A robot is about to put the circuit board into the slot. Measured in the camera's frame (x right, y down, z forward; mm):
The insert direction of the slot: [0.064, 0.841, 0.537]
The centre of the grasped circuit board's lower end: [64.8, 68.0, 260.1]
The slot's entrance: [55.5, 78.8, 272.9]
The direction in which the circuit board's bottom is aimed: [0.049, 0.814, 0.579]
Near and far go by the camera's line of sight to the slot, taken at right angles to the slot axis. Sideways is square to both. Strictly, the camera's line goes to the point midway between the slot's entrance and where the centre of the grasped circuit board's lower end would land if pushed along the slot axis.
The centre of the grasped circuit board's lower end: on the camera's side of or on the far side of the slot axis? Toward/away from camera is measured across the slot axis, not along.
Camera's side
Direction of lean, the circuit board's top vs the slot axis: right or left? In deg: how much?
1.5 degrees right
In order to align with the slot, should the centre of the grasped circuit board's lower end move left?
Yes
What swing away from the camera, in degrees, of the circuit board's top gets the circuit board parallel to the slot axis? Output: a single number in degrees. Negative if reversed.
2.6
